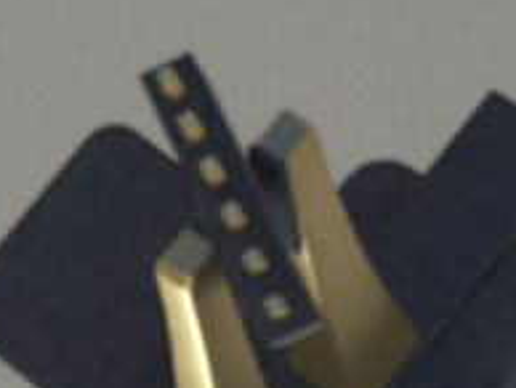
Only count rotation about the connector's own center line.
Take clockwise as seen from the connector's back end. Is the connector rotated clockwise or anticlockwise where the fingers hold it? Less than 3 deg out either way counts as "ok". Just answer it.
Anticlockwise
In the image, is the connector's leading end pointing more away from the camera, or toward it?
Toward
